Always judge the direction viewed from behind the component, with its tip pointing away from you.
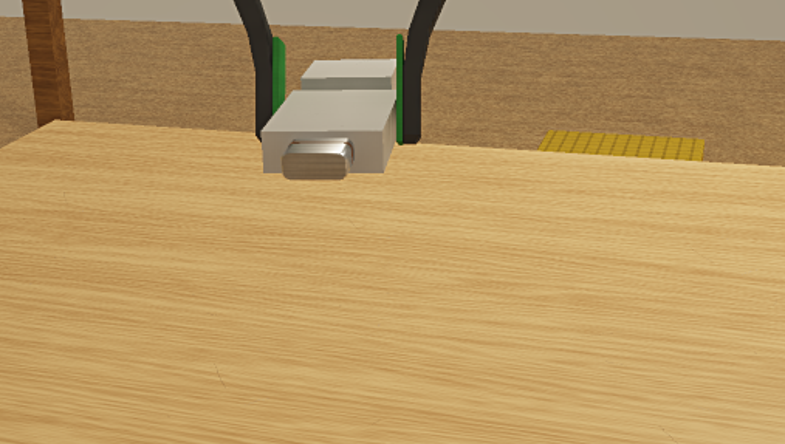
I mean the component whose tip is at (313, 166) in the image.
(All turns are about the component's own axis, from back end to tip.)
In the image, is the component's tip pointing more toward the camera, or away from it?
Toward

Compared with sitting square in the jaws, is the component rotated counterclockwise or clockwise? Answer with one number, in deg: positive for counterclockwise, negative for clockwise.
-1
